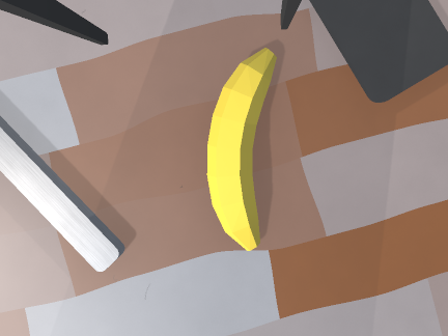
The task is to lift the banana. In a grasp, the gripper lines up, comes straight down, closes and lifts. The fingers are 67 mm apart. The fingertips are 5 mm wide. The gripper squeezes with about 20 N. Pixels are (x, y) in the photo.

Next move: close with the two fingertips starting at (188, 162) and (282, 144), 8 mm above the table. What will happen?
It's held firmly, and lifts cleanly.
